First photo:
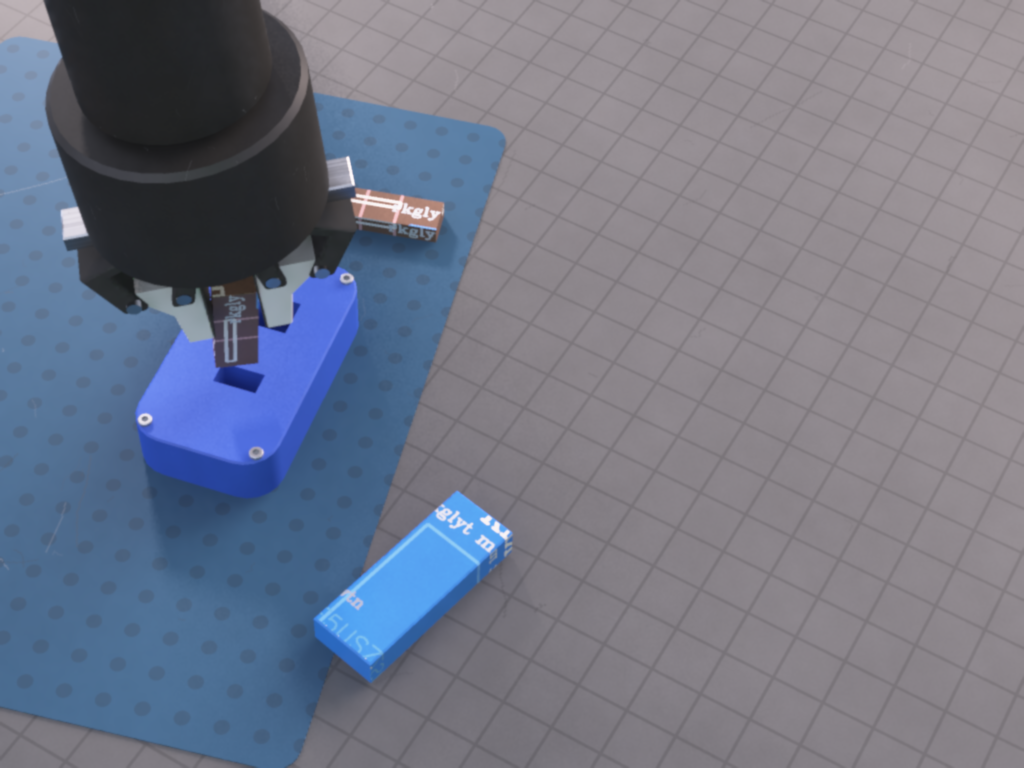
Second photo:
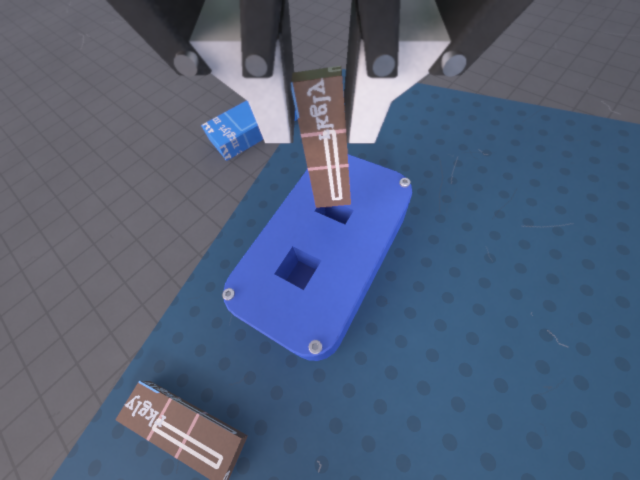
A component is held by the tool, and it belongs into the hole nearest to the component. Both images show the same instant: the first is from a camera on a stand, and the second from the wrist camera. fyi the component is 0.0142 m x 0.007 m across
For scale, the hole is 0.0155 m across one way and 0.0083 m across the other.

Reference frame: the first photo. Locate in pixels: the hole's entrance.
(238, 377)
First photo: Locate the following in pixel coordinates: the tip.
(235, 356)
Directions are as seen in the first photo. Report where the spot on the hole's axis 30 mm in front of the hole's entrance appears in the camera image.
(231, 320)
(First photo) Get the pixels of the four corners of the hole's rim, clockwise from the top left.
(222, 362), (265, 375), (255, 393), (212, 380)
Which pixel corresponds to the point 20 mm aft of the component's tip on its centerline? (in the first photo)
(235, 327)
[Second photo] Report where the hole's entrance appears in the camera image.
(333, 210)
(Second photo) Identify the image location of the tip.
(333, 200)
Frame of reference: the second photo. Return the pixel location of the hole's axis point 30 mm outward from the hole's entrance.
(329, 163)
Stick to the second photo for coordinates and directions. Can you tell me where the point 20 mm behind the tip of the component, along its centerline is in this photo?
(327, 158)
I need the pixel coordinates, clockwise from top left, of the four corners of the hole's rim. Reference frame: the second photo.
(323, 197), (354, 210), (345, 224), (314, 211)
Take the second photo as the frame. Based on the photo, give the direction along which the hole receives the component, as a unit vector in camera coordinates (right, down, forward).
[0.09, 0.46, 0.88]
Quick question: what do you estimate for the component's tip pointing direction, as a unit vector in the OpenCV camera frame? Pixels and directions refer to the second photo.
[0.14, 0.63, 0.77]
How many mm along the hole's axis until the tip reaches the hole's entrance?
9.8 mm
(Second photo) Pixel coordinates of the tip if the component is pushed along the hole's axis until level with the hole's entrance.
(334, 213)
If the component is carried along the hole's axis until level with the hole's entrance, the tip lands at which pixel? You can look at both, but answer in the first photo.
(238, 374)
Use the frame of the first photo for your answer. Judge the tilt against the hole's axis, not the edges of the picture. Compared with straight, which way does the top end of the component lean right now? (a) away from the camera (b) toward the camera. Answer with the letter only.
b
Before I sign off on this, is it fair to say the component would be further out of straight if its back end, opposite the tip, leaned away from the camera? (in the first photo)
No
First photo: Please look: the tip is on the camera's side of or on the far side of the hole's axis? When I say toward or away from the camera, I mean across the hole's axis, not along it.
Far side
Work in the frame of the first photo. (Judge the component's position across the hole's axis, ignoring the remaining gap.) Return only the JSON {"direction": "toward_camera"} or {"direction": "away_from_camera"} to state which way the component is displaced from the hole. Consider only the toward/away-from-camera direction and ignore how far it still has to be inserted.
{"direction": "away_from_camera"}
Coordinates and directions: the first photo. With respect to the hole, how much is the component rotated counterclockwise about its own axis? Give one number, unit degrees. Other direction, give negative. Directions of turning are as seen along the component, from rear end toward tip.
30
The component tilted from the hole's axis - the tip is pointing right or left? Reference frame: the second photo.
Right
